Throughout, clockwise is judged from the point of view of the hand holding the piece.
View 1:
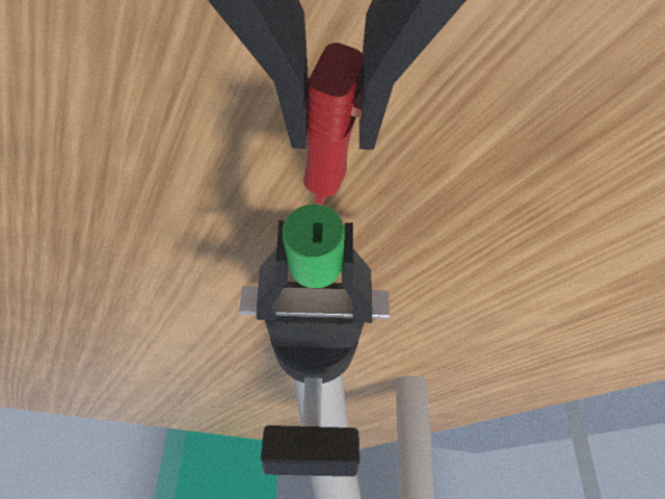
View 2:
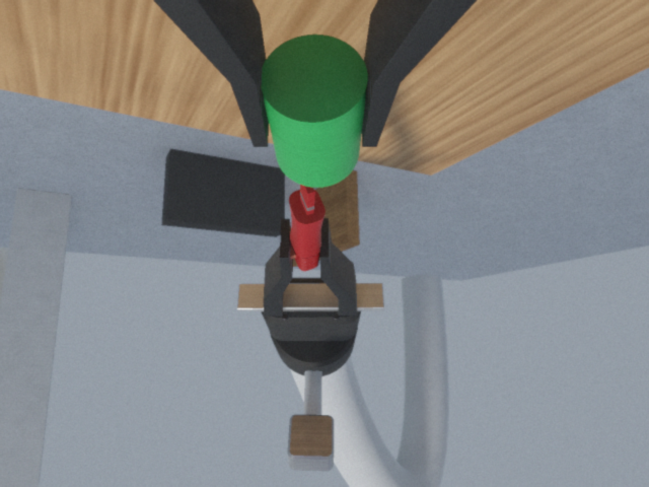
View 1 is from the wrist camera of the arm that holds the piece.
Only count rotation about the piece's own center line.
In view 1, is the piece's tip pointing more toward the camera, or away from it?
Away
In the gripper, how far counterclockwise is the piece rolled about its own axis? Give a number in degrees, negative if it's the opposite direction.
-21
